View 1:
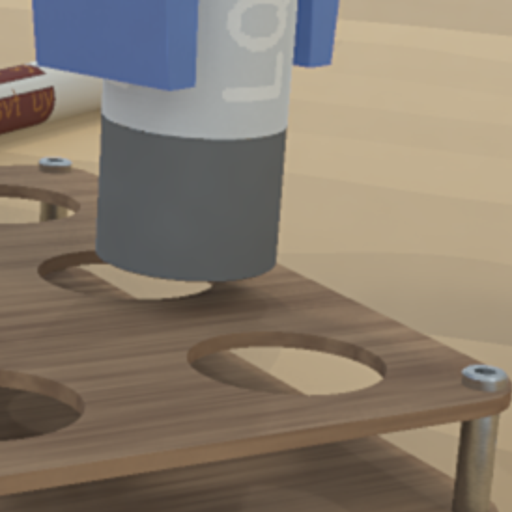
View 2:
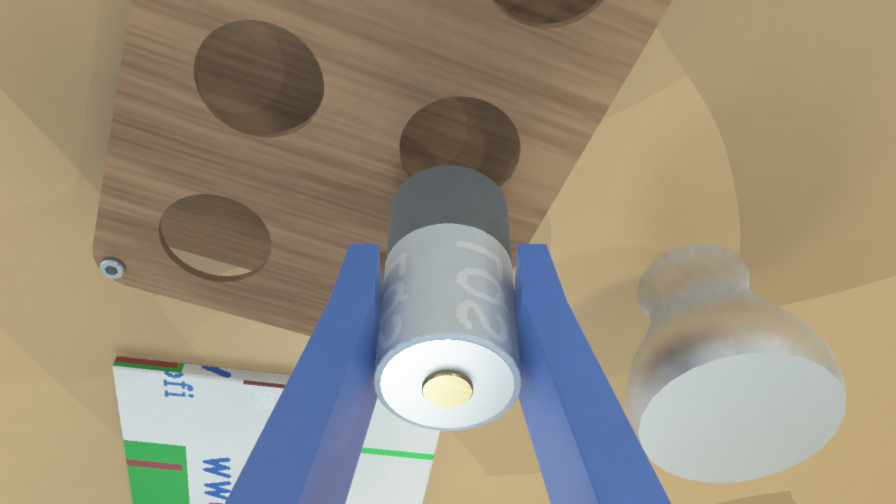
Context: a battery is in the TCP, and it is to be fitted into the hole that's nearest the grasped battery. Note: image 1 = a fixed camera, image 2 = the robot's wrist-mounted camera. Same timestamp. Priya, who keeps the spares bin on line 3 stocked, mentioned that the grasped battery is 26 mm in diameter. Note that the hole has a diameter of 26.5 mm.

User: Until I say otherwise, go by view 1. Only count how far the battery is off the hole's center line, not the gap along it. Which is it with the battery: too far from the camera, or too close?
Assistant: Too close to the camera, 9.7 mm.
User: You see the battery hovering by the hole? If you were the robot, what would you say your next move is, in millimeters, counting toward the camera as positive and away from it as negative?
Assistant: -9.7 mm
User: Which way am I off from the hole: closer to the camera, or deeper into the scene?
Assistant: Closer to the camera.
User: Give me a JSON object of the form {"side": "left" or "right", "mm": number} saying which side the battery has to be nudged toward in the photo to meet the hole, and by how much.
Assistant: {"side": "left", "mm": 8.5}
